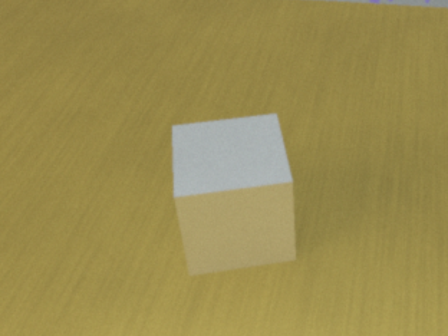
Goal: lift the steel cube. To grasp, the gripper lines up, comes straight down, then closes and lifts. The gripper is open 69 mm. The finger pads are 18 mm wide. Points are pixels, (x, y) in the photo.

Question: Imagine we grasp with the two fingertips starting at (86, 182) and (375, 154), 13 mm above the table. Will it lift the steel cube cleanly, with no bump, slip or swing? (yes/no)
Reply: yes
